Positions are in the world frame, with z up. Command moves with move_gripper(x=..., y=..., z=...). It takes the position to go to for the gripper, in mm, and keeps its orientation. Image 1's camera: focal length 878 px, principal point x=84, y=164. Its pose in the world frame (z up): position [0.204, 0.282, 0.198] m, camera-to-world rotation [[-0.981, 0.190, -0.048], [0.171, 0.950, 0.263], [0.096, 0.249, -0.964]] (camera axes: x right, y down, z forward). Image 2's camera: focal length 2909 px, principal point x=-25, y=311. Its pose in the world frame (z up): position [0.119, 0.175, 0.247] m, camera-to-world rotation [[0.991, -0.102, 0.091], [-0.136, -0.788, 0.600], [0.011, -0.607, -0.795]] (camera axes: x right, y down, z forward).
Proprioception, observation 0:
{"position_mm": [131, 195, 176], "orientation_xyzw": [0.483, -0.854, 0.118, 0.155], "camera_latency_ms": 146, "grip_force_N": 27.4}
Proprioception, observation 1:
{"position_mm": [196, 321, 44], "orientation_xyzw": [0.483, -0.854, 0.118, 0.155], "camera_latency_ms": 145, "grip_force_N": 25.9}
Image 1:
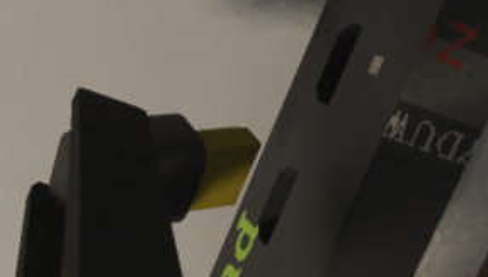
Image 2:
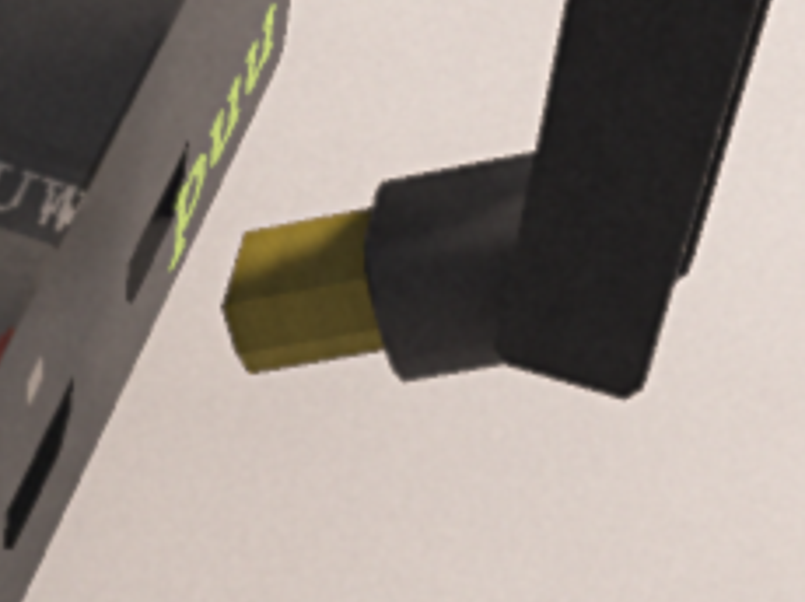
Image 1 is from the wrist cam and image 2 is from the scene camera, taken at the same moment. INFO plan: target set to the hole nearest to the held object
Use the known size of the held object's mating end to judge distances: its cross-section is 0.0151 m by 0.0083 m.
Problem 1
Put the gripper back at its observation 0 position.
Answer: move_gripper(x=131, y=195, z=176)
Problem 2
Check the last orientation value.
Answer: [0.483, -0.854, 0.118, 0.155]
